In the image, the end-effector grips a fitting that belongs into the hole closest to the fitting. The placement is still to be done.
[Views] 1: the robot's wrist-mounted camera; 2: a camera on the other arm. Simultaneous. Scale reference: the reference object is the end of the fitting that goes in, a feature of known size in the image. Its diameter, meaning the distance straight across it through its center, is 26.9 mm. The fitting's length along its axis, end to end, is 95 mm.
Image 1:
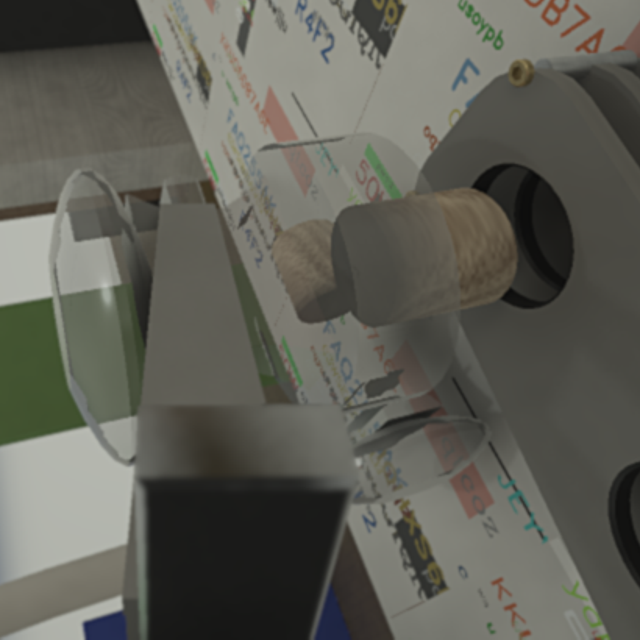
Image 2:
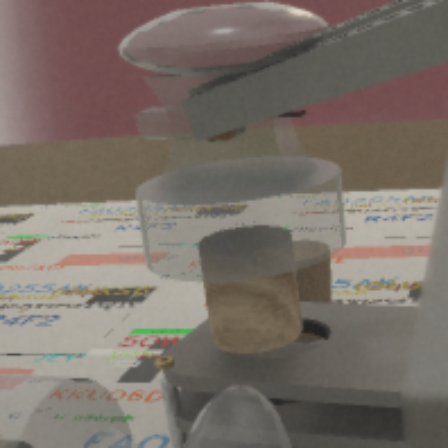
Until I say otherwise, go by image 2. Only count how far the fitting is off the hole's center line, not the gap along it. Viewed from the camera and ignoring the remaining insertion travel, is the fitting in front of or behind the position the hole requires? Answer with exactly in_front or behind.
in_front
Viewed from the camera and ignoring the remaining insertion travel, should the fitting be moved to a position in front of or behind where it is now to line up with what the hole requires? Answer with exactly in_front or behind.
behind
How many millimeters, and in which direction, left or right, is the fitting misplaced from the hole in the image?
5.9 mm, left
